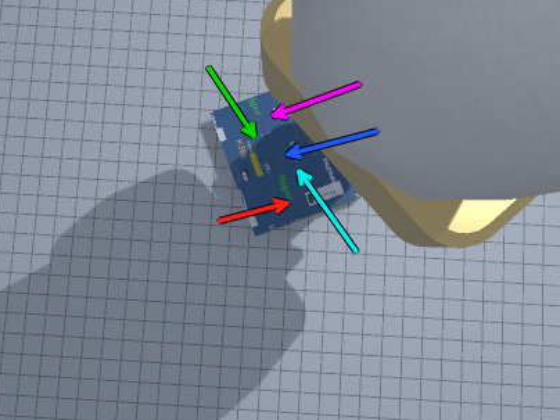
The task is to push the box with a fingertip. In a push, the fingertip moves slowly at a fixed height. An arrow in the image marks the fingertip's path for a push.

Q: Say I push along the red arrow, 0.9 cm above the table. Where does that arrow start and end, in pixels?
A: From (220, 220) to (286, 203)

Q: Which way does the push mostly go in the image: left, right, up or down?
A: right

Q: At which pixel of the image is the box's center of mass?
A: (286, 155)

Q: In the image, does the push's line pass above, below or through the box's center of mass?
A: Below it

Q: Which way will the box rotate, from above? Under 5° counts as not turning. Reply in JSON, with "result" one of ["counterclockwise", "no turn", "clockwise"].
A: {"result": "counterclockwise"}
